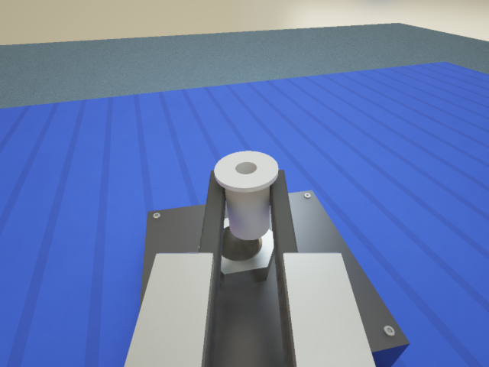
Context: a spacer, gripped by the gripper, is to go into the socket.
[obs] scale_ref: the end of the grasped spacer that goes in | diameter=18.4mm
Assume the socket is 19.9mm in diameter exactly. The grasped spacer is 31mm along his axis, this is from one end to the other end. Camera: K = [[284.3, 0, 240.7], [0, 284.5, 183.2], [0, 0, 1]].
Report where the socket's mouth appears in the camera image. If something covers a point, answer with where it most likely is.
[238, 241]
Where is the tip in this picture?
[249, 224]
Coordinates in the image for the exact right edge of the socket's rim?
[259, 241]
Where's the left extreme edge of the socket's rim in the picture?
[217, 241]
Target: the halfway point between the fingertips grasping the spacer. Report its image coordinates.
[247, 177]
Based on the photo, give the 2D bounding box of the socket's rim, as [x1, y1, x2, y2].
[217, 226, 259, 258]
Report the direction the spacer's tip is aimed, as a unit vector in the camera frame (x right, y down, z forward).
[0.06, 0.79, 0.61]
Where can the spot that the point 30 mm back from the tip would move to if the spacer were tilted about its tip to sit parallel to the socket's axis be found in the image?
[251, 170]
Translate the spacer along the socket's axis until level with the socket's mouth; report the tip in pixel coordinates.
[249, 238]
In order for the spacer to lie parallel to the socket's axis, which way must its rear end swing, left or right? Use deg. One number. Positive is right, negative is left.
3.7
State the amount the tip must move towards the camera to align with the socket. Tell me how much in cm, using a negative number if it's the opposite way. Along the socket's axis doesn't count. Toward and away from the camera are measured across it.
0.2
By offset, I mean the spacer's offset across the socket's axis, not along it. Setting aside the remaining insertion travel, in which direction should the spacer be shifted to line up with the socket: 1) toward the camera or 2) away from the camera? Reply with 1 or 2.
1
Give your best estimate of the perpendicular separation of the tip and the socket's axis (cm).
0.5 cm
